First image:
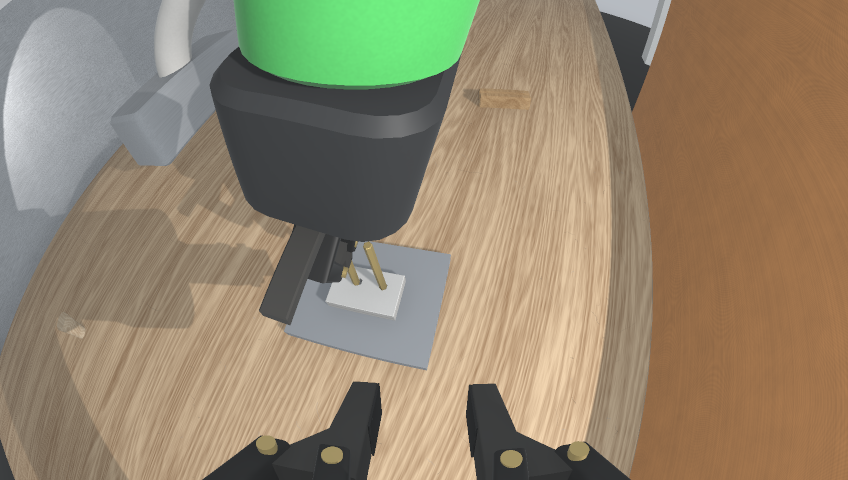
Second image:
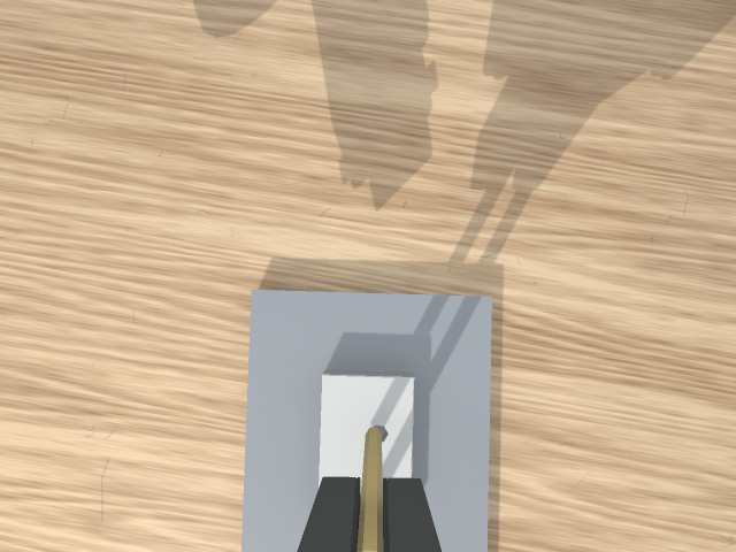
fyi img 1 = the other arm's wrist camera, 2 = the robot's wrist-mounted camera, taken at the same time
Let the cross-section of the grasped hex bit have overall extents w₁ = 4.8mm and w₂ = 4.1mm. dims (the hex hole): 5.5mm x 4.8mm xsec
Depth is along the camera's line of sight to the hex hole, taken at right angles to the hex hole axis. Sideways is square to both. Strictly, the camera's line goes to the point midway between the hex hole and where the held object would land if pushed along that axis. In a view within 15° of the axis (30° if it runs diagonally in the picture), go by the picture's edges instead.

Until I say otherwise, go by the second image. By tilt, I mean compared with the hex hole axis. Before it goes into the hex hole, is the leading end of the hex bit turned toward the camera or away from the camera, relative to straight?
toward

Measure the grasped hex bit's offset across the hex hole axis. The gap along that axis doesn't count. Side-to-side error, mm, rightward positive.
-1.6 mm
